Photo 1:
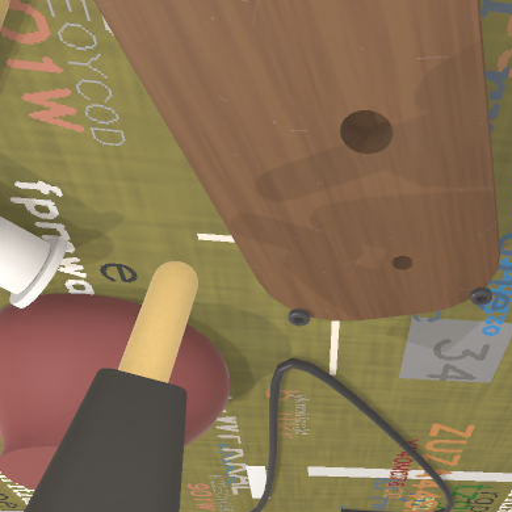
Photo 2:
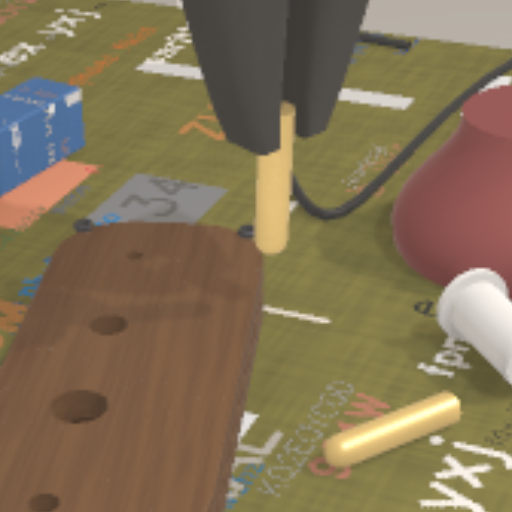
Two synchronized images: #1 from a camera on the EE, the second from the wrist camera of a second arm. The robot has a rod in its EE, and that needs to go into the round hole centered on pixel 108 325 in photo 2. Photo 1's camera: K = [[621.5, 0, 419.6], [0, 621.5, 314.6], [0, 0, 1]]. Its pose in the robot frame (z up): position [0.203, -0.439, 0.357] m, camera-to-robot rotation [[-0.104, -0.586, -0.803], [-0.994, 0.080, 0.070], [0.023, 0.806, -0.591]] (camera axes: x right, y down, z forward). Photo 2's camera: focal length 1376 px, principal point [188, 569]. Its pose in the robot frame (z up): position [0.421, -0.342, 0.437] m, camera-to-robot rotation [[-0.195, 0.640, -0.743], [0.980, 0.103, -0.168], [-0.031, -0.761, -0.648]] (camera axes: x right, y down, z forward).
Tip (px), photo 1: [181, 266]
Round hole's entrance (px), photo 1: [366, 132]
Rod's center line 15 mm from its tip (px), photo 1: [159, 330]
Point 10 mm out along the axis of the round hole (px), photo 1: [365, 169]
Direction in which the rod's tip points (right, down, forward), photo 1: [0.02, -0.79, 0.61]
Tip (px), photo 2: [270, 252]
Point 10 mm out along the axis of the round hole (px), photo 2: [105, 288]
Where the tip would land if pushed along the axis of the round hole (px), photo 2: [269, 305]
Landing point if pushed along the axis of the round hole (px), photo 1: [195, 212]
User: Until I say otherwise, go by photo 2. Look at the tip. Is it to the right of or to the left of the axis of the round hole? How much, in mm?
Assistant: 40 mm right
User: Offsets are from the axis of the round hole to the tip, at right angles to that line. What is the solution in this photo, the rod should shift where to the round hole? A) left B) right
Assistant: A
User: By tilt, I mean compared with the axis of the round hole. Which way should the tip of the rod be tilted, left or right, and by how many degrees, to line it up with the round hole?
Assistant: Right, 2 degrees
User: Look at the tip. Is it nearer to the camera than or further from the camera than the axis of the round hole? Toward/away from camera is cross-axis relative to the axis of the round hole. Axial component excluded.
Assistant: Further
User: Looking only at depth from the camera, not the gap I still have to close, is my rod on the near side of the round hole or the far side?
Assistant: It's on the far side.
